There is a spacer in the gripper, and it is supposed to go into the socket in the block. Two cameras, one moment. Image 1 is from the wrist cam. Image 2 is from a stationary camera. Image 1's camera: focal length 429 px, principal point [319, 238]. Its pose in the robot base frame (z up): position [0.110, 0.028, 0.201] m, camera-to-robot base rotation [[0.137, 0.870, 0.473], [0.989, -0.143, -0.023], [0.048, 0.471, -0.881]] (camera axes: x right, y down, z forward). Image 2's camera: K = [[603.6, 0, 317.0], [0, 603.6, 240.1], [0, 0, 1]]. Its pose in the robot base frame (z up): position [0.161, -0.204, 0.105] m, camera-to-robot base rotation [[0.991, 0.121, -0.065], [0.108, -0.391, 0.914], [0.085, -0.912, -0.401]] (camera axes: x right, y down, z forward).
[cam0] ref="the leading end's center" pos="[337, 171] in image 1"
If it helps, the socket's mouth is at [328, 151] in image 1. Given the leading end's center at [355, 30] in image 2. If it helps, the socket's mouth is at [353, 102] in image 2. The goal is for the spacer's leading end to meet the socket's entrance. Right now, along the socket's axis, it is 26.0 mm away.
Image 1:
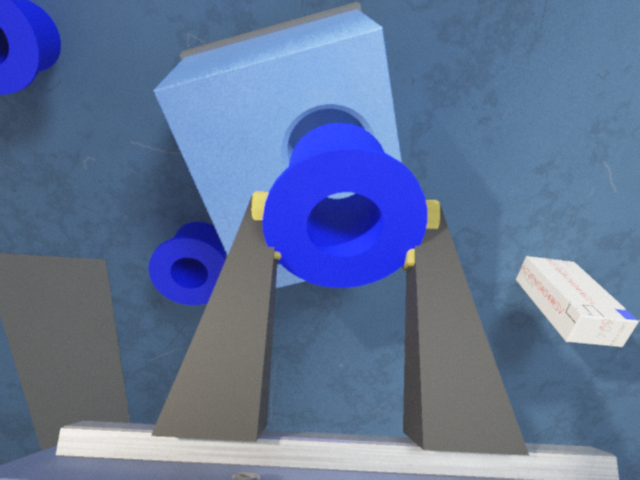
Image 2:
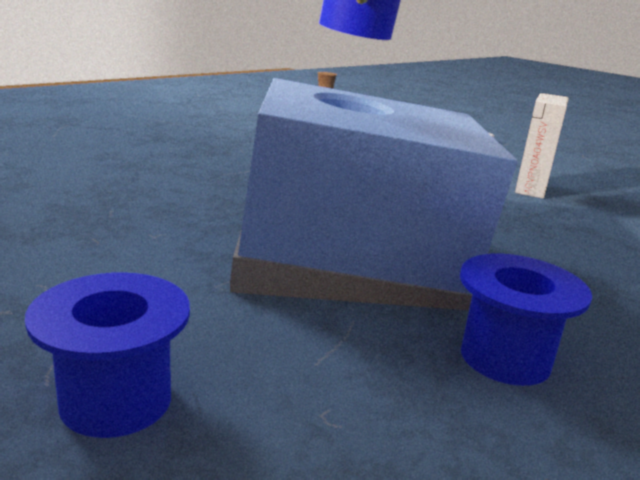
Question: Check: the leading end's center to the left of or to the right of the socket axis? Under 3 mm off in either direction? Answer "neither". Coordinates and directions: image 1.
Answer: neither
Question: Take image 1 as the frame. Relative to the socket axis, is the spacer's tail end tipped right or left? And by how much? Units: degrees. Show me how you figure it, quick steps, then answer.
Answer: Leading end at [337, 171]
20 mm back along its center line: [342, 208]
If it were straight, that would be at [346, 206]
The difference has a component of 4.6 px left
At about 4.18 px/mm, that's 4.6 / 4.18 = 1.1 mm
Its tail end leans asin(1.1 / 20) = 3° that way, so its leading end points right
Answer: 3° left
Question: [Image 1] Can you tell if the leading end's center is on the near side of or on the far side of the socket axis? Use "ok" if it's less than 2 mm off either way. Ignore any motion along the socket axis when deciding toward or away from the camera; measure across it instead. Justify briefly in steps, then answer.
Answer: Image 1: leading end at [337, 171], socket at [328, 151]
Image 2: leading end at [355, 30], socket at [353, 102]
Let g be the gap along the axis, d the offset away from image 1's camera, and s the offset to the right in image 1
s ≈ 1.3 mm
In image 1 it looks 5.7 mm out along the axis: 0.39 g + 0.92 d - 0.01 s = 5.7
In image 2 it looks 25.8 mm out along the axis: 0.98 g + 0.02 d + 0.17 s = 25.8
Solving: g = 26.2 mm, d = -4.9 mm
Answer: near side
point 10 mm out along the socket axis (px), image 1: [331, 164]
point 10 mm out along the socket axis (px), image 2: [358, 77]
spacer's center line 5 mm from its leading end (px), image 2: [358, 16]
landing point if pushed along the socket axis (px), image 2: [341, 100]
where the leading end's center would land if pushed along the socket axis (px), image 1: [329, 137]
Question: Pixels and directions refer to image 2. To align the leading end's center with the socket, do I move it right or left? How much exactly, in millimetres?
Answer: 4.8 mm right
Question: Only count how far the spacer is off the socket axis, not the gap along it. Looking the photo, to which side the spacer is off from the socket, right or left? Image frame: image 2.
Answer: Left
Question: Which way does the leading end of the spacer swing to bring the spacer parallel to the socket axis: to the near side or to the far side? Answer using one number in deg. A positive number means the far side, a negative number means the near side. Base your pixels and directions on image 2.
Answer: -3
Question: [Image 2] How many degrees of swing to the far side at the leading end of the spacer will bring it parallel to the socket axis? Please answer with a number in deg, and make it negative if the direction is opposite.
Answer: -3
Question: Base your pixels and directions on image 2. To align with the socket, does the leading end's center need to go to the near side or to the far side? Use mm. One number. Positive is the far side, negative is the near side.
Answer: -0.9
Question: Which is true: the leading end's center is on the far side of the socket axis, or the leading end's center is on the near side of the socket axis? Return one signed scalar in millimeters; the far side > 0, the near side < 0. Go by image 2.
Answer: 0.9
